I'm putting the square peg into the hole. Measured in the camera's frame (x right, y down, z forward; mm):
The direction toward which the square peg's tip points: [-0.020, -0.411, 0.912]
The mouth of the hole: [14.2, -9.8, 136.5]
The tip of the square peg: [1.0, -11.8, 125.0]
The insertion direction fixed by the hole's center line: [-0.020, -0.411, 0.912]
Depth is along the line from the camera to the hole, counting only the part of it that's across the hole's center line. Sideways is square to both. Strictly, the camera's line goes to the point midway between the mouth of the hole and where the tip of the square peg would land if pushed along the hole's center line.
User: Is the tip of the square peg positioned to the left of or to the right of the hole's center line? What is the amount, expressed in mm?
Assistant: 12 mm left
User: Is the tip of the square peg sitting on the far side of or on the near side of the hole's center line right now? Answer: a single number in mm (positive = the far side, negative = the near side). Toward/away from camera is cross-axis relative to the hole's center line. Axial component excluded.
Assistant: -9
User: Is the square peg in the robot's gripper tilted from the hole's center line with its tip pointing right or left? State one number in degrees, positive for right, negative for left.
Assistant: 0
